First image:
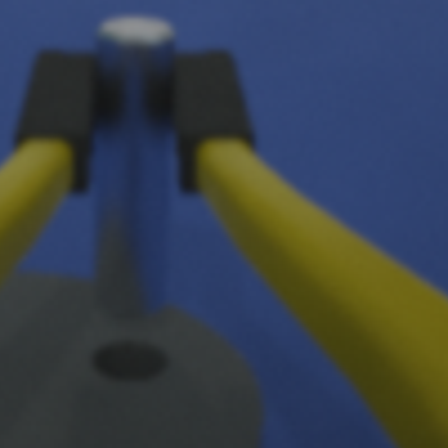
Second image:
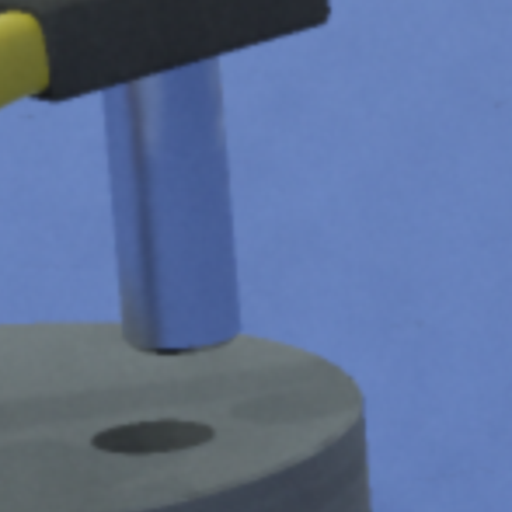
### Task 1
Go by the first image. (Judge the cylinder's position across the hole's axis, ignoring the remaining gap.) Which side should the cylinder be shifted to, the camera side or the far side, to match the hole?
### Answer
The camera side, 3.8 mm.
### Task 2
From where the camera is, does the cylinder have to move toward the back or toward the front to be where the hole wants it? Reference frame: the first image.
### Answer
front
